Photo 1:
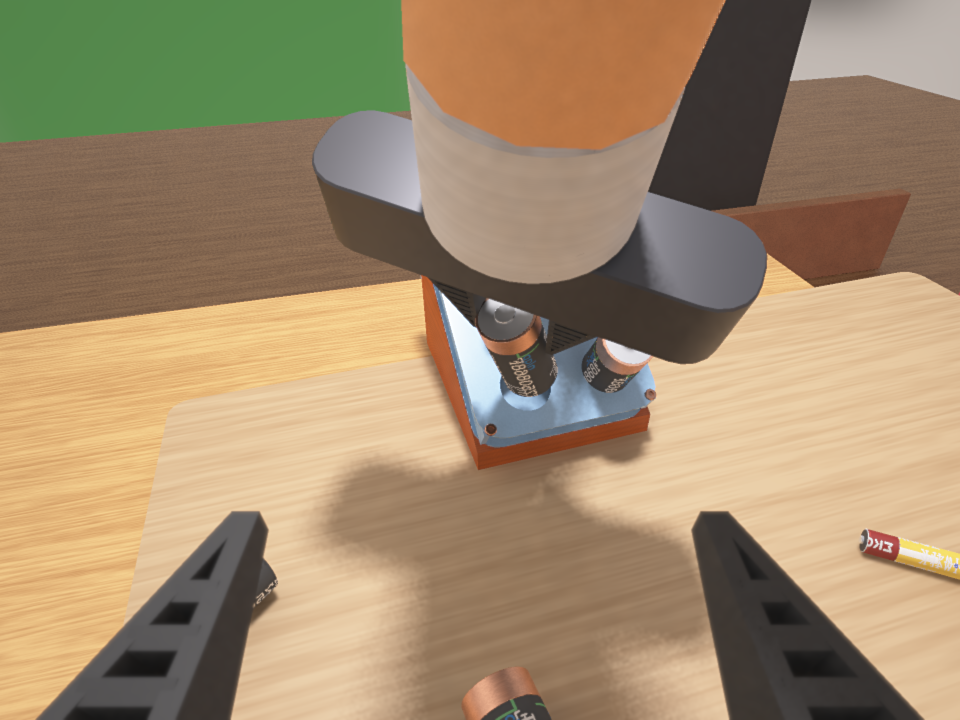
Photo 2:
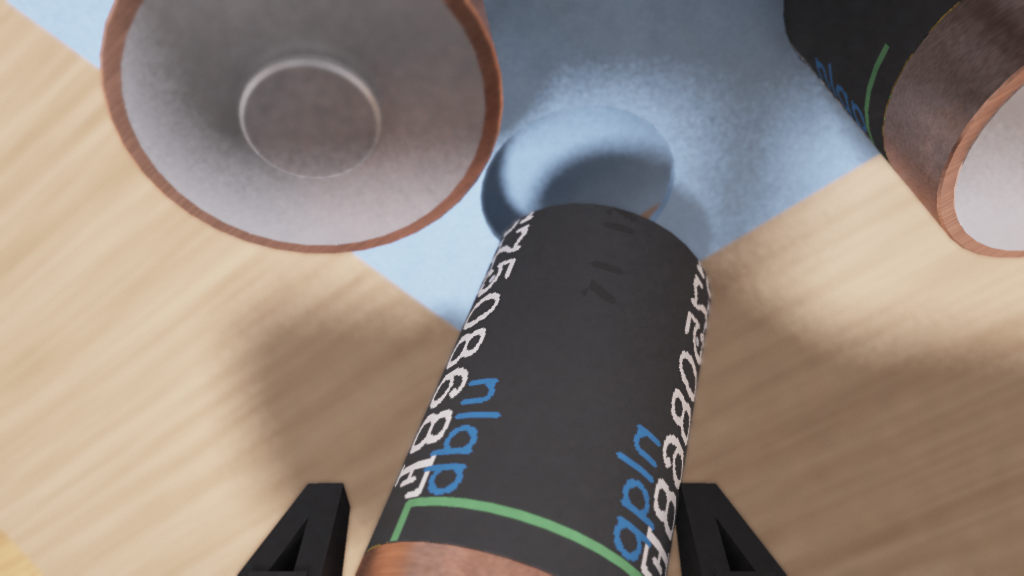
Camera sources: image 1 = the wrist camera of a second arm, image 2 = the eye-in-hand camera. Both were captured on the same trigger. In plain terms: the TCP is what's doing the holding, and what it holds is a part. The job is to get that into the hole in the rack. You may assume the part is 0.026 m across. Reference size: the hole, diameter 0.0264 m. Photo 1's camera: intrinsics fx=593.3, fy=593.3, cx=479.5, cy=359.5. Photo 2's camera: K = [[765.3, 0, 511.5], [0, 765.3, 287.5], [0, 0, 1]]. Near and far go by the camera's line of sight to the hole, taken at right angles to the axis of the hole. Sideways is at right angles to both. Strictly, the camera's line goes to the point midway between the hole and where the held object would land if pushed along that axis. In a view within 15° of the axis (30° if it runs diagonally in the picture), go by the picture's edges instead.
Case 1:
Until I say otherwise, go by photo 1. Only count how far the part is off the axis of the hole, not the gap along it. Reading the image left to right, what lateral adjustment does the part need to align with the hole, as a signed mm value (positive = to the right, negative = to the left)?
+0.8 mm
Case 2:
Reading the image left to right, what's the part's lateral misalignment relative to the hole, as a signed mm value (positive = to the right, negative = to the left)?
-0.8 mm
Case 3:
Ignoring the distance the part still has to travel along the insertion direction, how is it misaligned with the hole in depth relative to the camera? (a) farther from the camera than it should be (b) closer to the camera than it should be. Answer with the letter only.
b
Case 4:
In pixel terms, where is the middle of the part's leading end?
(530, 372)
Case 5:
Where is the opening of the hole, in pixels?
(525, 385)
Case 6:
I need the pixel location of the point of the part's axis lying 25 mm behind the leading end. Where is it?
(519, 346)
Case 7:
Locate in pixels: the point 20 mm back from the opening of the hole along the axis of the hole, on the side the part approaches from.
(534, 370)
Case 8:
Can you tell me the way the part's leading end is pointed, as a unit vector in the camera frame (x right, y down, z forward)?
[0.28, 0.49, 0.83]
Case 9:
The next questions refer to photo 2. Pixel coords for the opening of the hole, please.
(578, 191)
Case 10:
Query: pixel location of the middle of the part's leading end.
(599, 285)
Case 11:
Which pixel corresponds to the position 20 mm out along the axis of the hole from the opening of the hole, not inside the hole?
(612, 296)
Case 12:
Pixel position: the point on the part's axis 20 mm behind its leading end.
(558, 424)
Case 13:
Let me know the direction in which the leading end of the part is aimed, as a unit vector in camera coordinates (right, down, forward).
[0.28, -0.71, 0.64]
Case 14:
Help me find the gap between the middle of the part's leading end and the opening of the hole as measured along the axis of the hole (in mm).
17.3
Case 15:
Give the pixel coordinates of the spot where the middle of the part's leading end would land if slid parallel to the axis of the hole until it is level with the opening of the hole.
(571, 196)
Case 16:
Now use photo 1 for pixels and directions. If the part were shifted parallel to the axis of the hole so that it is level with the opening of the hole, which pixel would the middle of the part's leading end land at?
(523, 386)
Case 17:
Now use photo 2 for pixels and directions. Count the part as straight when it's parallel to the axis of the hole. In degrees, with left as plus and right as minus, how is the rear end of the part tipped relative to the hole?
+24°
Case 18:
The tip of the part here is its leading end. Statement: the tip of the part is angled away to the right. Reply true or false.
true
